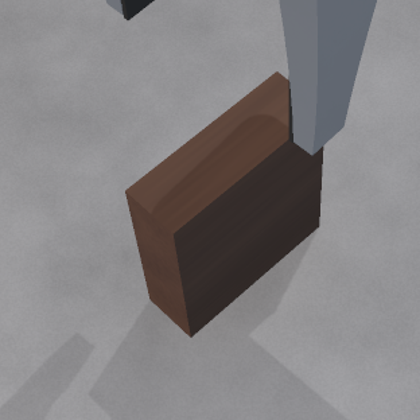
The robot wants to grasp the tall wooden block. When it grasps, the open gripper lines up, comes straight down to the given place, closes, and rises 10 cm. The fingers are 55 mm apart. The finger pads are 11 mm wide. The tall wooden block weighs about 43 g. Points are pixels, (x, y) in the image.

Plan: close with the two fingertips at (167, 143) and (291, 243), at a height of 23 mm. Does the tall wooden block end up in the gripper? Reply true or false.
true
